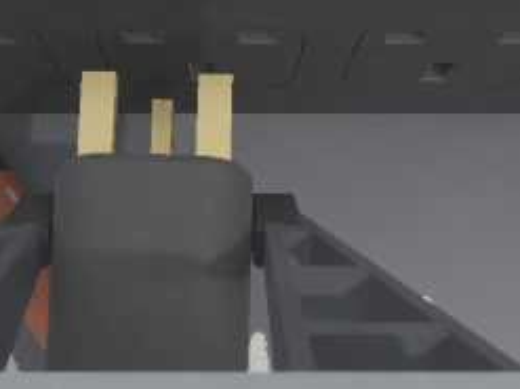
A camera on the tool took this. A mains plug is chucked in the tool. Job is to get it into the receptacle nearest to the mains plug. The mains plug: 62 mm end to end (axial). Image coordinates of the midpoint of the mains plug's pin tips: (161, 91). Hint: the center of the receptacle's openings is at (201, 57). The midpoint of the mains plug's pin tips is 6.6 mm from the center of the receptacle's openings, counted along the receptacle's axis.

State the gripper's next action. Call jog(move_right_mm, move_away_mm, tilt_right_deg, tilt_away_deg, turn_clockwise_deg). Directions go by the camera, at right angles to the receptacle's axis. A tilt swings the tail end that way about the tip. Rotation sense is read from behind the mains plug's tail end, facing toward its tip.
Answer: jog(8.1, -2.0, 1, -2, 0)
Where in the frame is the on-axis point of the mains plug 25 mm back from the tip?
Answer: (156, 211)
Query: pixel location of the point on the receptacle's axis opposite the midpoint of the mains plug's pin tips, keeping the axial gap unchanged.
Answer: (201, 88)
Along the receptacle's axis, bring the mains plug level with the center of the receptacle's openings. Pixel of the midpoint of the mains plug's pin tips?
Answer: (162, 60)
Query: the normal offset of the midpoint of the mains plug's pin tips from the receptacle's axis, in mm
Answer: 8.3 mm
